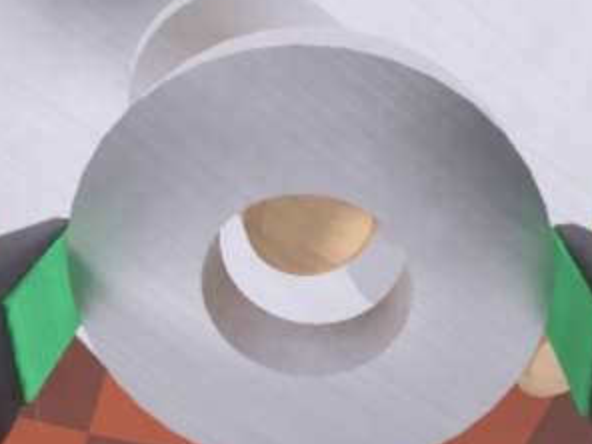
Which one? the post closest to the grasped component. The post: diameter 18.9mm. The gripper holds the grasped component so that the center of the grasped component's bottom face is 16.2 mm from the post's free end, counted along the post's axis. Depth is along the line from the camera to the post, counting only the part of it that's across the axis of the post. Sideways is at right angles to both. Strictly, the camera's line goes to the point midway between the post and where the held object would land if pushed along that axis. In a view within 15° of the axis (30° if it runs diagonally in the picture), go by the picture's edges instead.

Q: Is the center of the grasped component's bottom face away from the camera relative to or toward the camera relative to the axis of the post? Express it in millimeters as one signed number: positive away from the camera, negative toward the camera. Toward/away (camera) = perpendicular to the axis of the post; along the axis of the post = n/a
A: -7.0
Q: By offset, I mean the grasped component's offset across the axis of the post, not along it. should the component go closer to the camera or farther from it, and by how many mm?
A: farther from the camera, 7.0 mm
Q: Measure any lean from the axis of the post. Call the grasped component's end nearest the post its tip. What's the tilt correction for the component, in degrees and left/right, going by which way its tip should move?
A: 14.7° left
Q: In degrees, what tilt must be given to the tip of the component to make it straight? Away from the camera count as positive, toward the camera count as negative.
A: -10.2°
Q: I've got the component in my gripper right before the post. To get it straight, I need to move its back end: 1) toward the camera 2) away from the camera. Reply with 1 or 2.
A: 2
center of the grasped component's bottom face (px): [312, 244]
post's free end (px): [318, 221]
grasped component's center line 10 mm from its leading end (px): [306, 288]
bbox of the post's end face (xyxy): [262, 169, 372, 270]
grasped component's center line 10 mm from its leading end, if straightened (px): [338, 290]
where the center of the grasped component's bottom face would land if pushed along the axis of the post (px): [281, 186]
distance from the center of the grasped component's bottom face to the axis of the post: 7.3 mm
